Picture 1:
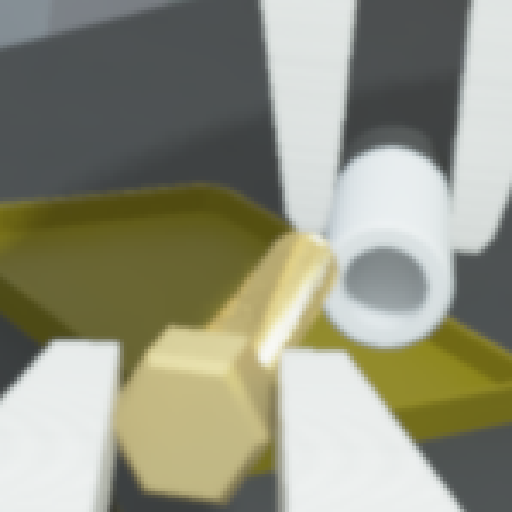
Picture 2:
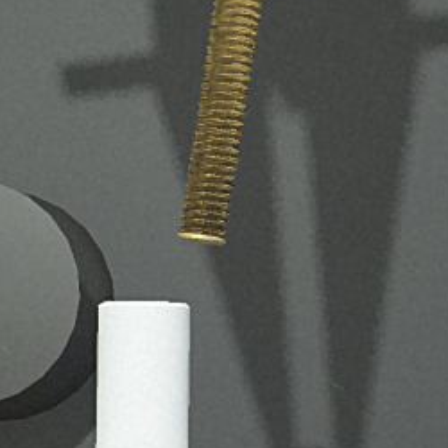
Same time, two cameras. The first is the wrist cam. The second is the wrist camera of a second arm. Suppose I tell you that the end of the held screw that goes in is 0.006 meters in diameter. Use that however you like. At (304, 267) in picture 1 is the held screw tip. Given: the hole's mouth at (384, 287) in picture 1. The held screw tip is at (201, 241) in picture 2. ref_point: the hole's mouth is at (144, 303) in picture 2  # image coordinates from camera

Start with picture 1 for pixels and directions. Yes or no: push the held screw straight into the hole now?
No. Tilt the held screw's back end 8 deg right, pivoting on its leading end. Shift the held screw 6.7 mm right and 3.2 mm away from the camera. Then guide it straight in.
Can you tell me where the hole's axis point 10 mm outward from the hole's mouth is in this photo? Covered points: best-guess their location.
(381, 328)
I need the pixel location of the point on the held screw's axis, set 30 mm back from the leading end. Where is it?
(214, 390)
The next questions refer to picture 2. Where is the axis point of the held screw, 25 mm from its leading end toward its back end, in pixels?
(234, 30)
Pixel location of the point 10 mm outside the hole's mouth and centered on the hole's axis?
(145, 221)
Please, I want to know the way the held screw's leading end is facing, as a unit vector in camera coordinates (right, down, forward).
[-0.15, 0.99, 0.03]
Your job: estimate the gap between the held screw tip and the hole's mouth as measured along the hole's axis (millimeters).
7.4 mm
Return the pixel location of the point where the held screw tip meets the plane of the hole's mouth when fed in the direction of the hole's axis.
(200, 303)
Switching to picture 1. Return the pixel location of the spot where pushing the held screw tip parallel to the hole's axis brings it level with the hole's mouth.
(310, 239)
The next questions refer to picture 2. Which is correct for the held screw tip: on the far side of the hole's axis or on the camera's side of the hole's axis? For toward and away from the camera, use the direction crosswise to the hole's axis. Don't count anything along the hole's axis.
Camera's side
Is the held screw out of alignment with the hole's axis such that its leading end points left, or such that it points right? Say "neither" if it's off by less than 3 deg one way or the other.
Left
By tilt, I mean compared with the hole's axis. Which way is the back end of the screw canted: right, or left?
It's canted right.
